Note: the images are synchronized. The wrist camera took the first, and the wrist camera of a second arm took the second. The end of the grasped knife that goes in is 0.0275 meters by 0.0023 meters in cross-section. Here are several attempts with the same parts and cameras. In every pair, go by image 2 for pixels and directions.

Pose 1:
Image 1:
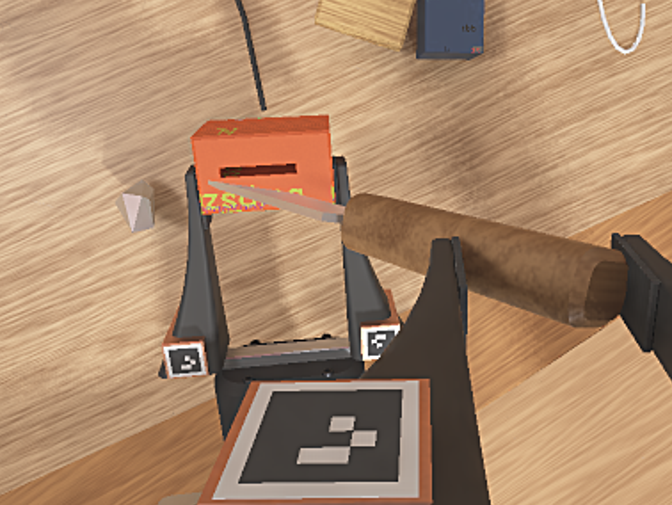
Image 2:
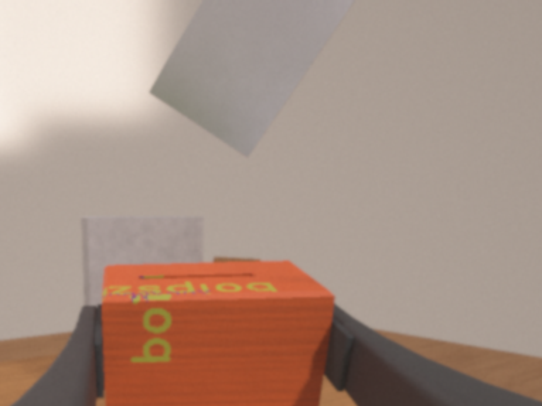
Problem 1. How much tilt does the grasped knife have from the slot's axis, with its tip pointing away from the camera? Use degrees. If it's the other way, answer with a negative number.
-9
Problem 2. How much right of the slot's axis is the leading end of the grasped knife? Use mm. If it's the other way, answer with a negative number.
-0.8
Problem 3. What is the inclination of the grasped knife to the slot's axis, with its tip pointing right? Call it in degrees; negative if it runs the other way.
-33

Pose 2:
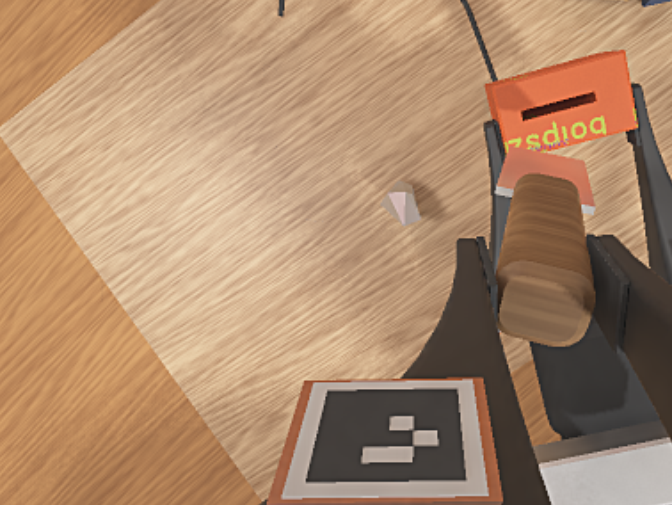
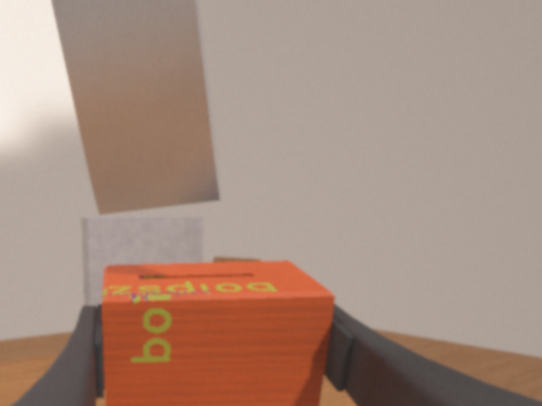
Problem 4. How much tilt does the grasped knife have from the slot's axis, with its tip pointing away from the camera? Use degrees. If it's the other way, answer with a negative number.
3
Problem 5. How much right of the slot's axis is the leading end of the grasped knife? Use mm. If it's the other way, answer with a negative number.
-9.3
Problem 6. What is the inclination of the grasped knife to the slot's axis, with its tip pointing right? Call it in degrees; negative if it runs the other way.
10
